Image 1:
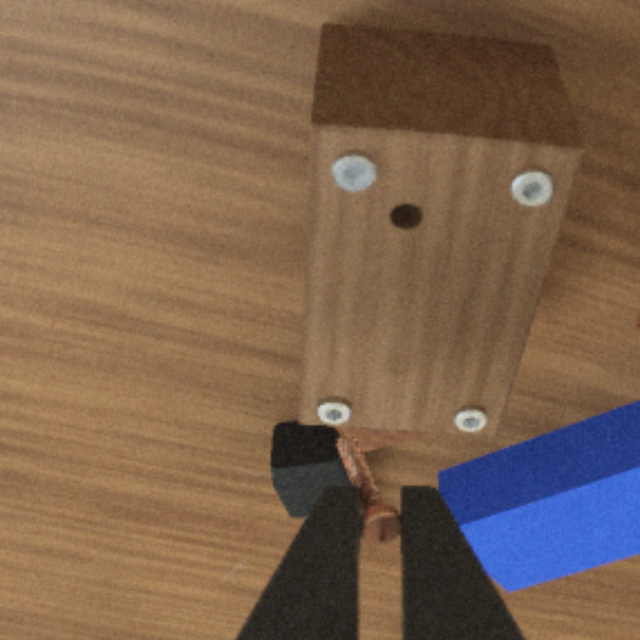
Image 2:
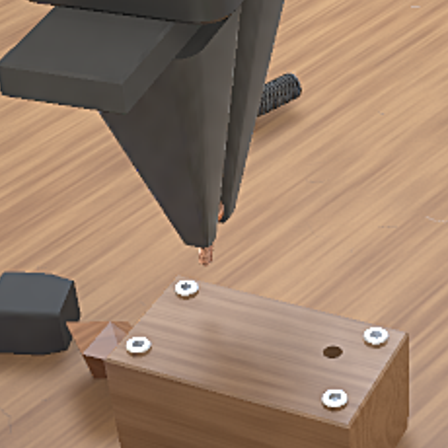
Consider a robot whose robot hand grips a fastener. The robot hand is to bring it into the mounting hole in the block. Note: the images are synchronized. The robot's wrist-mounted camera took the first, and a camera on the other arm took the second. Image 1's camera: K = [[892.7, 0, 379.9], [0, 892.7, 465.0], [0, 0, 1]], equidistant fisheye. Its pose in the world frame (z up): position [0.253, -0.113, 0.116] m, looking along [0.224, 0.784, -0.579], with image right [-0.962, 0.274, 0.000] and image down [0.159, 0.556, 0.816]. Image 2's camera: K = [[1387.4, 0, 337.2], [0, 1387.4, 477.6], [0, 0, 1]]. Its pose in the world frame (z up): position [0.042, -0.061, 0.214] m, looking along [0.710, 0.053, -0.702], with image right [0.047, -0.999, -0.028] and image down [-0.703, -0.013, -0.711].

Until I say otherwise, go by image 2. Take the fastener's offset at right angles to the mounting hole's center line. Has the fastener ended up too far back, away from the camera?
Yes

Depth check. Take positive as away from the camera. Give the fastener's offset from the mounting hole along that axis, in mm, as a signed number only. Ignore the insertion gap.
+19.9

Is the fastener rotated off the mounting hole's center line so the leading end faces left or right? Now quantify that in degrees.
left, 7.3 deg

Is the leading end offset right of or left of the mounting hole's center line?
left

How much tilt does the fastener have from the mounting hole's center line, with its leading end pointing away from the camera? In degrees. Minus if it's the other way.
+20.6

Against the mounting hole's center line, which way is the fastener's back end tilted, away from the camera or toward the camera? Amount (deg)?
toward, 20.6 deg
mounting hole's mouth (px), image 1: [406, 216]
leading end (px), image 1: [346, 441]
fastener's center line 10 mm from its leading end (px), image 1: [363, 485]
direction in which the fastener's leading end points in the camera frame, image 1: [-0.27, -0.61, 0.75]
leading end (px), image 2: [205, 260]
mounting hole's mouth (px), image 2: [332, 352]
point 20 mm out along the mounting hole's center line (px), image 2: [329, 274]
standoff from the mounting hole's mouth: 11.7 mm
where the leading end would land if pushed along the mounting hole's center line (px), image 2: [210, 303]
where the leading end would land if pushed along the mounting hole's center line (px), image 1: [347, 379]

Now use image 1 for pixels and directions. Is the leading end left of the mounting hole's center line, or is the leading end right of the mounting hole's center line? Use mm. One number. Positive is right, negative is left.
-7.8
